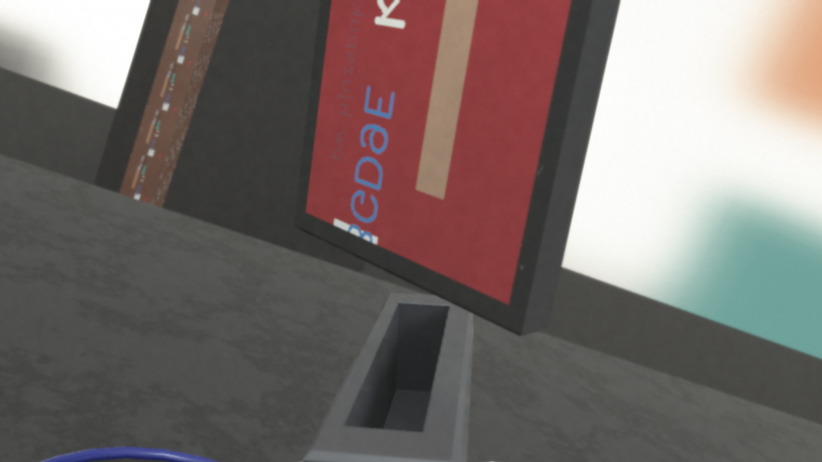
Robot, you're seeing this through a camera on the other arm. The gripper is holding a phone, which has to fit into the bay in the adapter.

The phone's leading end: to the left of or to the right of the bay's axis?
Left

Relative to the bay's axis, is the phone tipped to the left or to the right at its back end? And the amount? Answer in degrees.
7 degrees right

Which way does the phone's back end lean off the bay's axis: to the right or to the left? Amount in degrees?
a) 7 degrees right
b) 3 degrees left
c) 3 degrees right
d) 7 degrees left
a

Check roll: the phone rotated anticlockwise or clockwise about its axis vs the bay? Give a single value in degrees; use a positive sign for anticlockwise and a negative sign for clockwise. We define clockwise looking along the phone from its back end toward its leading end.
50

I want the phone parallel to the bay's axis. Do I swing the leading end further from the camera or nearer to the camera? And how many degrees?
4 degrees nearer

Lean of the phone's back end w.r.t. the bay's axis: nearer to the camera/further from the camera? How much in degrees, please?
4 degrees nearer

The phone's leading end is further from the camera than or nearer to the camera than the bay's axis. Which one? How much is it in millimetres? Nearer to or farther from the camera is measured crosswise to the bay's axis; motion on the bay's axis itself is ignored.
5 mm further

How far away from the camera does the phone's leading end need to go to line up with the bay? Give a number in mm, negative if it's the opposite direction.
-5

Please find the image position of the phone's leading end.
(404, 273)

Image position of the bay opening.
(407, 352)

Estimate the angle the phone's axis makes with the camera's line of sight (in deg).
72

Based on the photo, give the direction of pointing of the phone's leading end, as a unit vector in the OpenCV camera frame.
[-0.15, 0.95, 0.28]

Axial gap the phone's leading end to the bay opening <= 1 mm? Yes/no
No

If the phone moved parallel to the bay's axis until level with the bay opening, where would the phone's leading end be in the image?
(402, 343)

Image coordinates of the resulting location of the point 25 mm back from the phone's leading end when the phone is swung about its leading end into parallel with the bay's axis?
(407, 151)
